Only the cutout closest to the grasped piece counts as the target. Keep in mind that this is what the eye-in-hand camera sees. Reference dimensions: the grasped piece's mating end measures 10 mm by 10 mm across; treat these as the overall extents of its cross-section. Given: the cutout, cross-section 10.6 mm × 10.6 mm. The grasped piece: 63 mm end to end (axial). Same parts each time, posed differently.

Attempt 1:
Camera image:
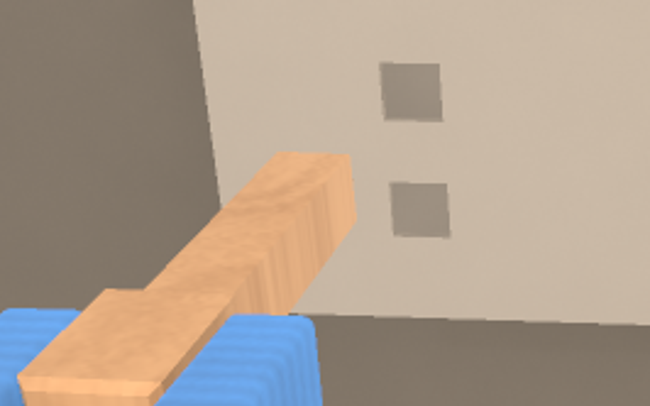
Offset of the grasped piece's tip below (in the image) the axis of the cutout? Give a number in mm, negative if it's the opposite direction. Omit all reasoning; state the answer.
-2.2
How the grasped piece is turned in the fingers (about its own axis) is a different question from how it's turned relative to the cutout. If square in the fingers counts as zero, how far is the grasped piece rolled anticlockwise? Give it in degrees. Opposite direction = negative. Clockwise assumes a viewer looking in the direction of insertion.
0

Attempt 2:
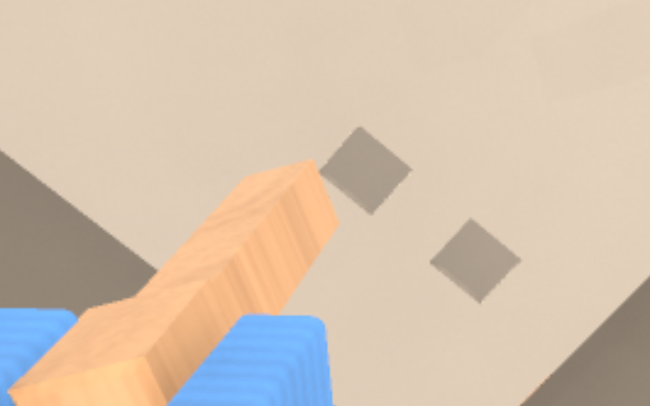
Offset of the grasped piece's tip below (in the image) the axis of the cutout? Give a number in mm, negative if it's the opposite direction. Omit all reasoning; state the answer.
-3.3
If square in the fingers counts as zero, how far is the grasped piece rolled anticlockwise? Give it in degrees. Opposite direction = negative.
16

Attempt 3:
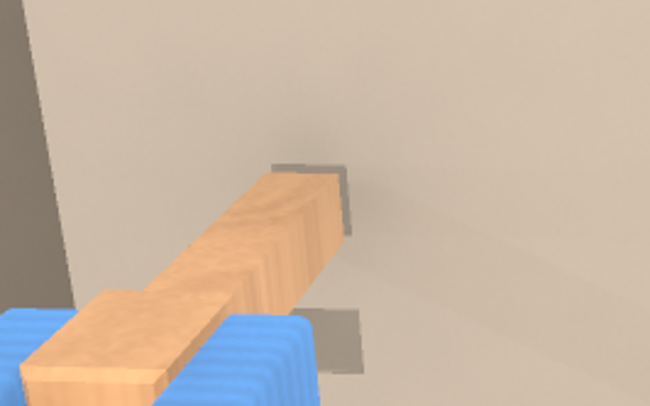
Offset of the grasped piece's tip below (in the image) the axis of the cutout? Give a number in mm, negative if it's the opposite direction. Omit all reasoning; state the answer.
0.0
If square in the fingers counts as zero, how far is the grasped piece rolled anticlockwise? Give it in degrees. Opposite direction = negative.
0
